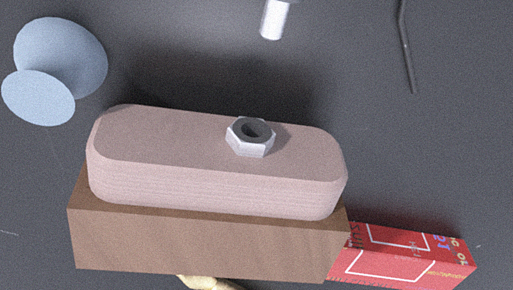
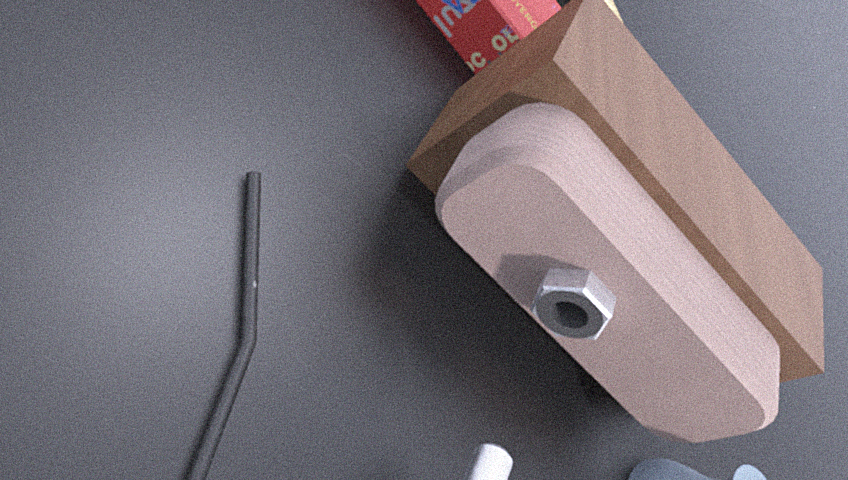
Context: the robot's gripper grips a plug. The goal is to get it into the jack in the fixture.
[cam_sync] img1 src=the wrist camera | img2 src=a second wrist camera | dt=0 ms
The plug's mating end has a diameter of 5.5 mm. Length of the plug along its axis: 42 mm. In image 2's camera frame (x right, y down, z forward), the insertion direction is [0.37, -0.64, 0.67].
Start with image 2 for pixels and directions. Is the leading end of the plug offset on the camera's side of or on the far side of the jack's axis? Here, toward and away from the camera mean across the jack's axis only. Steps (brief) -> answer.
Image 2: tip at [495, 451], jack at [569, 314]
Image 1: tip at [269, 36], jack at [252, 130]
Let g be the gap along the axis, d the offset away from image 2's camera, and s the offset to the right in image 2
s ≈ -3.8 mm
In image 2 it looks 21.3 mm out along the axis: 0.76 g + 0.65 d + 0.01 s = 21.3
In image 1 it looks -1.2 mm across the axis (right is positive): -0.74 d - 0.67 s = -1.2
Solving: g = 23.7 mm, d = 5.1 mm
So: Far side

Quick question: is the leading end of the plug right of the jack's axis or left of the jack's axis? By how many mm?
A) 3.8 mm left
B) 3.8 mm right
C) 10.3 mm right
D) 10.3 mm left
A
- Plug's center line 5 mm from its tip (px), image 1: [274, 17]
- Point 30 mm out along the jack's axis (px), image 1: [277, 25]
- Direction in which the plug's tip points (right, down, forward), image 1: [-0.21, 0.74, 0.64]
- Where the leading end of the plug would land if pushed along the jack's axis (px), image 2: [539, 326]
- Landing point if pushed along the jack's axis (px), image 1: [251, 115]

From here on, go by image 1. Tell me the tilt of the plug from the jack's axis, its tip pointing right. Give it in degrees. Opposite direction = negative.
-1
